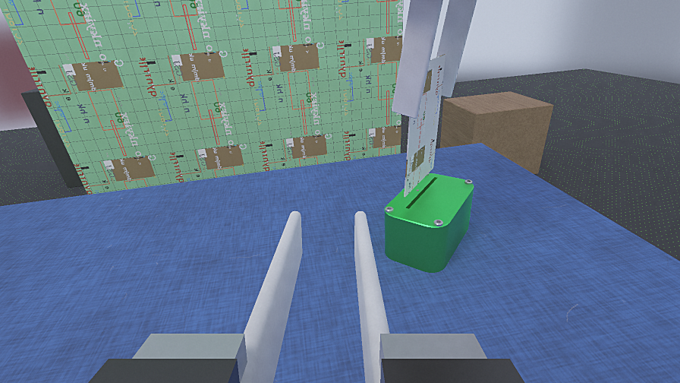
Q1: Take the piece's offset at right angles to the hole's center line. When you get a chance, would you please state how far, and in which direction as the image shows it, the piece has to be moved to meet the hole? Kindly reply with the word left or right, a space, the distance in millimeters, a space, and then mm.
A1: right 3 mm
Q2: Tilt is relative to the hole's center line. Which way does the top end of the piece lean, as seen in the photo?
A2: Right
